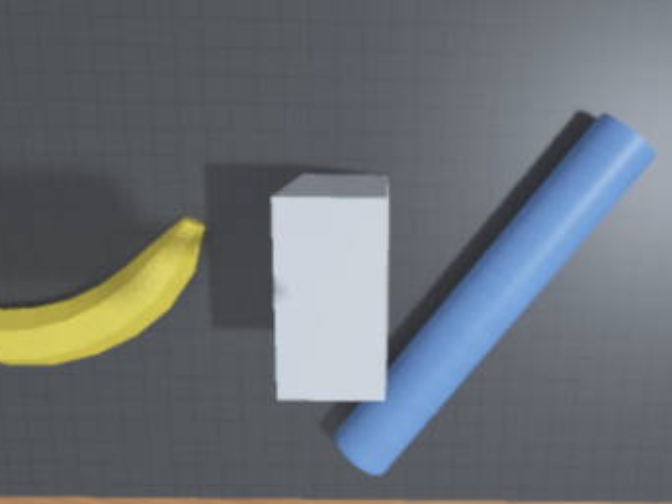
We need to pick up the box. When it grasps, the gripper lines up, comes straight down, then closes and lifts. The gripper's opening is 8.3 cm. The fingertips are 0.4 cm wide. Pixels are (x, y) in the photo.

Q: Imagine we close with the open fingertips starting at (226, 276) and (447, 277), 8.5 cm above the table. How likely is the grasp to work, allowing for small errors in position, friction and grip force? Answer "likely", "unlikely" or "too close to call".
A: likely
